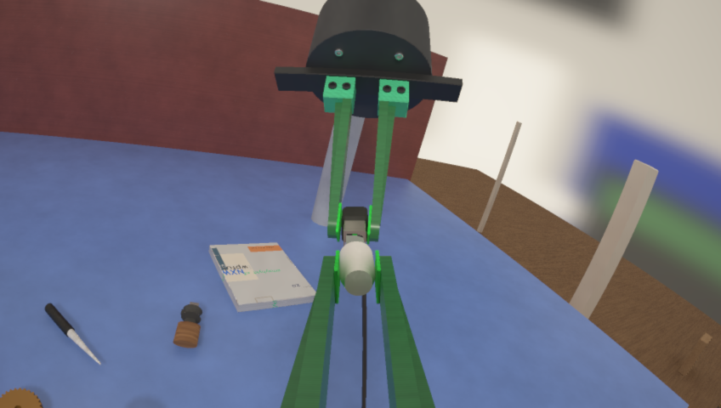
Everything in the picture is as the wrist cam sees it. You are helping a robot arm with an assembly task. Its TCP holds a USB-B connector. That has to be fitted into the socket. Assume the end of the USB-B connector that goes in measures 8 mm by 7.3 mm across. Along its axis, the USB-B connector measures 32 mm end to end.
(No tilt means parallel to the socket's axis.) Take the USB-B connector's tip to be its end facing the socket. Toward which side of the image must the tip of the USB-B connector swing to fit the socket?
Right
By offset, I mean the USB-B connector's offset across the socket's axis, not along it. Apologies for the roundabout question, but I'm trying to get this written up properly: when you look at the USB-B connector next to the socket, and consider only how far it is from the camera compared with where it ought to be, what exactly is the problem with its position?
It's too close to the camera
